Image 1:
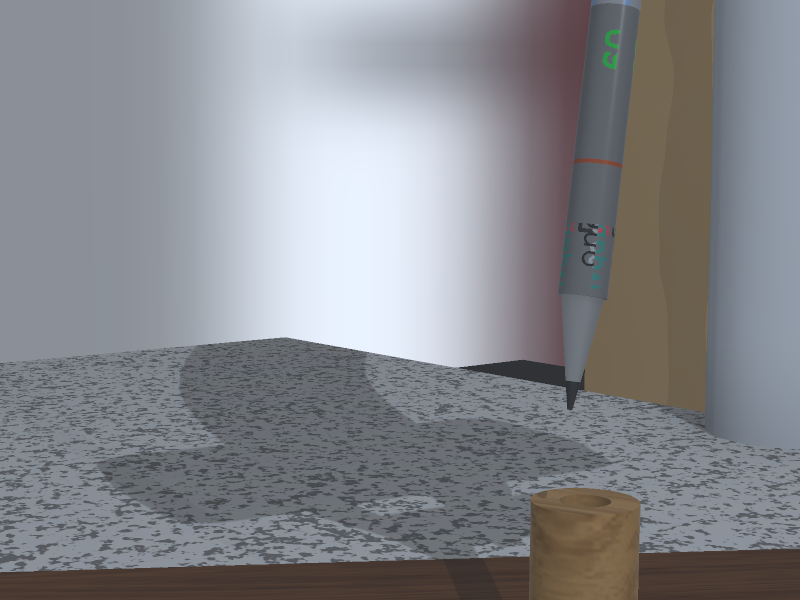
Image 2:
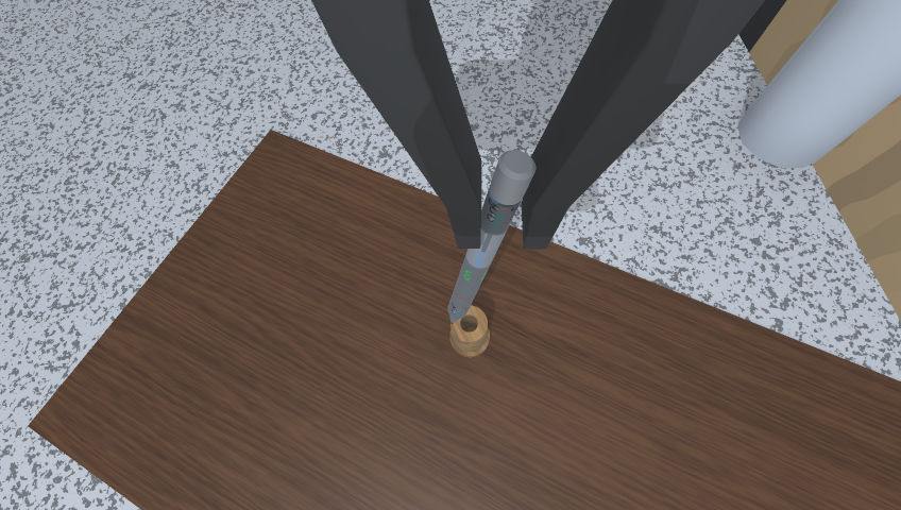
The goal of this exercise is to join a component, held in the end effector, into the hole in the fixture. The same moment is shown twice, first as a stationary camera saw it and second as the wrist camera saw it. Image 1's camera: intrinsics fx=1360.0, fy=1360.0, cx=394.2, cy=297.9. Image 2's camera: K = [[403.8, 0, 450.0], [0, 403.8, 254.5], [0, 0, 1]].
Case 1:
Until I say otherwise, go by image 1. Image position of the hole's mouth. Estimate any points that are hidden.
(585, 500)

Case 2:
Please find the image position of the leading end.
(569, 409)

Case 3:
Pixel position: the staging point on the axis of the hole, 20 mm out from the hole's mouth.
(587, 392)

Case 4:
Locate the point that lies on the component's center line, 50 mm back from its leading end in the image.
(601, 128)

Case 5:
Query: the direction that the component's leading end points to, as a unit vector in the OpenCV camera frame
[-0.12, 0.99, -0.06]

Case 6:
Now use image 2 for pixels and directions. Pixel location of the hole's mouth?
(469, 323)

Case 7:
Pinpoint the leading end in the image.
(451, 323)

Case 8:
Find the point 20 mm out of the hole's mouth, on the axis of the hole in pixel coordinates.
(468, 313)

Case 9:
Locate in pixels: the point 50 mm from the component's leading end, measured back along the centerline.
(468, 282)

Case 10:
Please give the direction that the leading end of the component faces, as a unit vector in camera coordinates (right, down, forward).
[-0.12, 0.46, 0.88]

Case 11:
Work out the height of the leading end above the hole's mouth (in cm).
1.83 cm

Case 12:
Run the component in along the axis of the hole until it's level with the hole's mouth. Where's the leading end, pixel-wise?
(453, 332)

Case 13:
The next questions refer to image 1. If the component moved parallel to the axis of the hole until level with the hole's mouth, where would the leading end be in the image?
(567, 512)

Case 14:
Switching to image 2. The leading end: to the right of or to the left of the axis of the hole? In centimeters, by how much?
left, 0.82 cm

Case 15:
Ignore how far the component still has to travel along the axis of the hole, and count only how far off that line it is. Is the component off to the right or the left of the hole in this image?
The left

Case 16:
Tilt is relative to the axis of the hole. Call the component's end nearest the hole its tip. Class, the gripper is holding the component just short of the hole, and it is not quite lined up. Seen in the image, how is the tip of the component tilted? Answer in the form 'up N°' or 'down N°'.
down 4°

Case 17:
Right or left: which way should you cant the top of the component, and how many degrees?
Left, 10 degrees

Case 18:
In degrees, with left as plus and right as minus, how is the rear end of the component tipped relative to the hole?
-10°

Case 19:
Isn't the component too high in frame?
No

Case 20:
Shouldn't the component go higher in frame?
Yes
